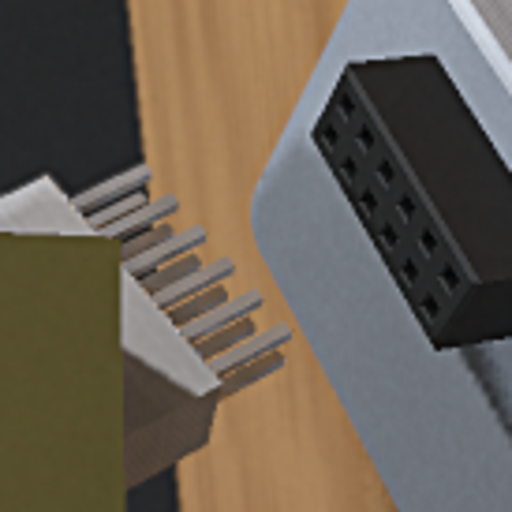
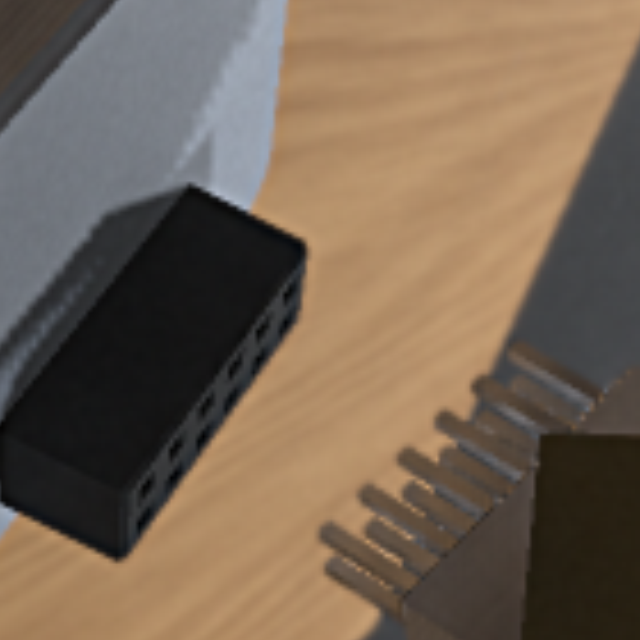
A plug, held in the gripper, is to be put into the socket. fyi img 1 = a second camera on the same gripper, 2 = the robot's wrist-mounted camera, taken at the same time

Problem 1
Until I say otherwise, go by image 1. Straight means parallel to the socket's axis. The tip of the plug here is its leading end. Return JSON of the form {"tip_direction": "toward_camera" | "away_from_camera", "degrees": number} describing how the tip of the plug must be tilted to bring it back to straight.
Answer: {"tip_direction": "away_from_camera", "degrees": 2}

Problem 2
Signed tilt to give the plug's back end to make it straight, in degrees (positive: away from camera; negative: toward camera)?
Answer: -2°

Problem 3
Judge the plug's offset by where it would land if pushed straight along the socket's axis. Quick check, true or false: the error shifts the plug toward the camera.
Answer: False

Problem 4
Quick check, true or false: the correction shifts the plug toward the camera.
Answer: True

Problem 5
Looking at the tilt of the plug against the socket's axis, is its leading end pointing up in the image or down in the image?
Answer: Up

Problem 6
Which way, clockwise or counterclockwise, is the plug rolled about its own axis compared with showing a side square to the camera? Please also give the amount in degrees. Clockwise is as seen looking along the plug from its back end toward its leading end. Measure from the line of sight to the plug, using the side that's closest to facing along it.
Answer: Counterclockwise, 28°

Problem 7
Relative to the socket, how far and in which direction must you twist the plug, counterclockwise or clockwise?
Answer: Twist it 2° clockwise.

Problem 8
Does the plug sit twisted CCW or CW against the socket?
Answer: It sits twisted 2° CCW.

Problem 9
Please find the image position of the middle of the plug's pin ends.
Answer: (212, 262)

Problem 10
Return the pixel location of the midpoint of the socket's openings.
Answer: (386, 204)

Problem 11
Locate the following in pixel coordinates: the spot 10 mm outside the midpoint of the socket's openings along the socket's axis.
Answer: (275, 220)

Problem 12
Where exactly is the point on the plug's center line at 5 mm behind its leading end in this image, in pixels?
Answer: (159, 290)

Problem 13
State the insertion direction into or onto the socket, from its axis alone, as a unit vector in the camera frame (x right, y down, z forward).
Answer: [0.90, -0.13, 0.41]

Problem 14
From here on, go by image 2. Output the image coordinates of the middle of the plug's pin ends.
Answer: (423, 454)

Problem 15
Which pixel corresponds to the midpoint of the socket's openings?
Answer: (219, 401)

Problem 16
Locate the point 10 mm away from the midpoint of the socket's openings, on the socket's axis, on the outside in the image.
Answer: (361, 473)

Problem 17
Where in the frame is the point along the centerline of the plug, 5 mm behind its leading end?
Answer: (486, 493)

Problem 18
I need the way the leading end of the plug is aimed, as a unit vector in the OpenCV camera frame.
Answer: [-0.82, -0.49, 0.30]

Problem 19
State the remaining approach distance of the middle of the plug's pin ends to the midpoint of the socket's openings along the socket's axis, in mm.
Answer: 13.5 mm

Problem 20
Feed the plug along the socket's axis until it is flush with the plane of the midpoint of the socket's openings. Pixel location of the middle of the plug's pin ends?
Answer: (226, 355)

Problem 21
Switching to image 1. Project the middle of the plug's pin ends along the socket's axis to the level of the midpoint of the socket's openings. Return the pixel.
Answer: (362, 240)

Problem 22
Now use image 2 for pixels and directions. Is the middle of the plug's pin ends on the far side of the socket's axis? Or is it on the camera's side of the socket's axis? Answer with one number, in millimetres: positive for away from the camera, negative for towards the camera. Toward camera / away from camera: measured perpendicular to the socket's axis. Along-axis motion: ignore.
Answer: -3.8
